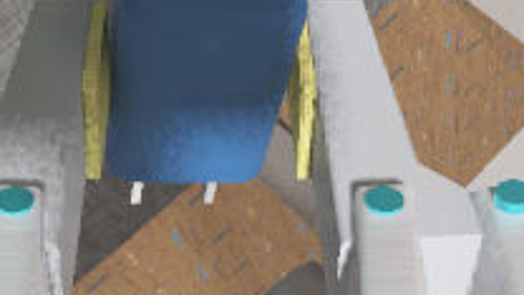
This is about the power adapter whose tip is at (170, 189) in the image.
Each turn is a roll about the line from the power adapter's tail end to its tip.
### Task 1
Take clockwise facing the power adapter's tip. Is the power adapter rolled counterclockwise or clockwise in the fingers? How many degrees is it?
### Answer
Clockwise, 3.8 degrees
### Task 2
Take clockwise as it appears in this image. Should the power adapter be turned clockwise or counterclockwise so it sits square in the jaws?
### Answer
Clockwise
